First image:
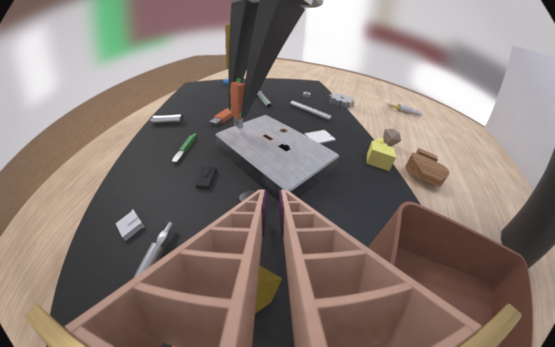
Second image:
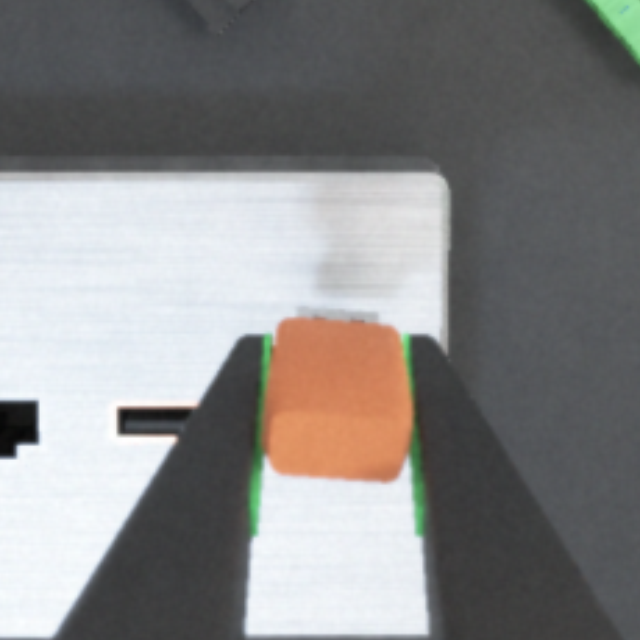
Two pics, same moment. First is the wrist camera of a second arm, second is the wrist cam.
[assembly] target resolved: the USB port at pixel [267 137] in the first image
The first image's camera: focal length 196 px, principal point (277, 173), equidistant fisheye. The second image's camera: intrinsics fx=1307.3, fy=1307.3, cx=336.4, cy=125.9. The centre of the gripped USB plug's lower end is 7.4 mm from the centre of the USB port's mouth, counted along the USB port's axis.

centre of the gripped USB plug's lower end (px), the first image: (238, 126)
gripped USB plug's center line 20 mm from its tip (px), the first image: (237, 108)
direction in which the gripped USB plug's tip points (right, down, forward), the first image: [-0.08, 0.75, 0.65]
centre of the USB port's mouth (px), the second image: (156, 421)
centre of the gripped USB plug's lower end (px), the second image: (336, 323)
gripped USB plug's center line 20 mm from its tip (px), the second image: (336, 368)
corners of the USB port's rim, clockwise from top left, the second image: (114, 406), (196, 406), (197, 437), (115, 437)
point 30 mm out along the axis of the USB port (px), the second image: (124, 500)
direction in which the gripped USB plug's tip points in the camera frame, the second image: [0.00, -0.14, 0.99]
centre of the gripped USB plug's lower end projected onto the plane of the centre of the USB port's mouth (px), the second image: (336, 310)
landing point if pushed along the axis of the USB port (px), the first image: (238, 132)
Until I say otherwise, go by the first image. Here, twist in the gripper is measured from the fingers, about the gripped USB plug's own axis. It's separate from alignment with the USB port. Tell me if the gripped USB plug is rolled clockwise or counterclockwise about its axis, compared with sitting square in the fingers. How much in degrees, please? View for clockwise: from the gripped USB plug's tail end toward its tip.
4.6° clockwise
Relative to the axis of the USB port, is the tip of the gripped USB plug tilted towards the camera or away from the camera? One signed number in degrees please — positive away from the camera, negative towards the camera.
-1.0
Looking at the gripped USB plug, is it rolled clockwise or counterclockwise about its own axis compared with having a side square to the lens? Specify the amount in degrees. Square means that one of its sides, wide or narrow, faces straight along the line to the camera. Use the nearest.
Can't tell exactly from this view: probably between 13.0° counterclockwise and 51.0° counterclockwise. I'd look again from closer, or from another side.
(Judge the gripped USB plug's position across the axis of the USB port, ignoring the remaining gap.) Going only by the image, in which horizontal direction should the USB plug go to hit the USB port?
Rightward
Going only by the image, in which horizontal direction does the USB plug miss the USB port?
Leftward
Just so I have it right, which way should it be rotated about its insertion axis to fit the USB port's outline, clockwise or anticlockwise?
Anticlockwise
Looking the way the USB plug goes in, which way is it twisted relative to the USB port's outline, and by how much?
Clockwise, 4.6°
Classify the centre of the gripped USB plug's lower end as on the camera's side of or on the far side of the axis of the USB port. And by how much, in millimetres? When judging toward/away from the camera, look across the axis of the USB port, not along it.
11.5 mm to the far side
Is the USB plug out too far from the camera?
Yes
